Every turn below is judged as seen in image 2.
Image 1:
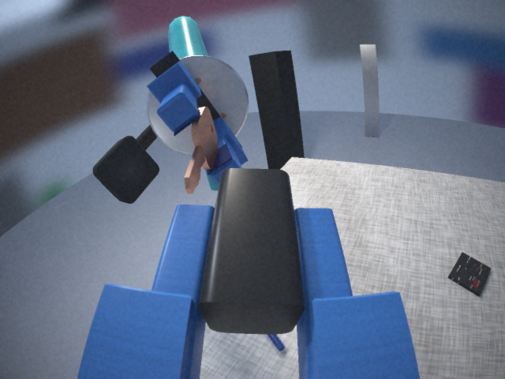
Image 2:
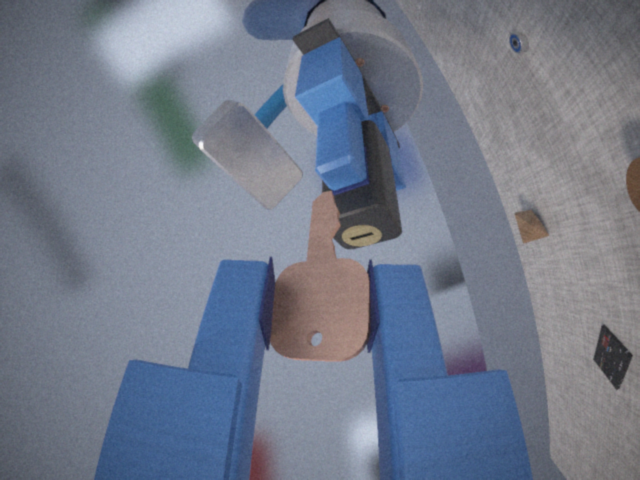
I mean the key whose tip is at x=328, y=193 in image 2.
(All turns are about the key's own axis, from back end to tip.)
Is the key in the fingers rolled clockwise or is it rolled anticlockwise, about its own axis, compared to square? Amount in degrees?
anticlockwise, 21°
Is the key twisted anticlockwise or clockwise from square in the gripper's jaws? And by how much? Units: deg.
anticlockwise, 21°
